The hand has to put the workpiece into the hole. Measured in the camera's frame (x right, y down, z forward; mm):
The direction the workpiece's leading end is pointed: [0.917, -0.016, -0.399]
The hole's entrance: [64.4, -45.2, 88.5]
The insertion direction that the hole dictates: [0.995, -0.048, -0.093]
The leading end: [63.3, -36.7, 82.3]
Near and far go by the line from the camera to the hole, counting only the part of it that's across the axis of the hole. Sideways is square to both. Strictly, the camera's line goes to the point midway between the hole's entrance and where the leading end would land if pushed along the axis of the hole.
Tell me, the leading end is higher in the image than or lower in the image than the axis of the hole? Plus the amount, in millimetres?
Lower, 5 mm
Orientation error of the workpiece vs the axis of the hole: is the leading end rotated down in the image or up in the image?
Up
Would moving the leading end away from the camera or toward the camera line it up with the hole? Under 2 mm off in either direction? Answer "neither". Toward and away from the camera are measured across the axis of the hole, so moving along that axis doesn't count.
Away
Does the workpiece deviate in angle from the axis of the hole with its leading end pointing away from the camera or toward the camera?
Toward
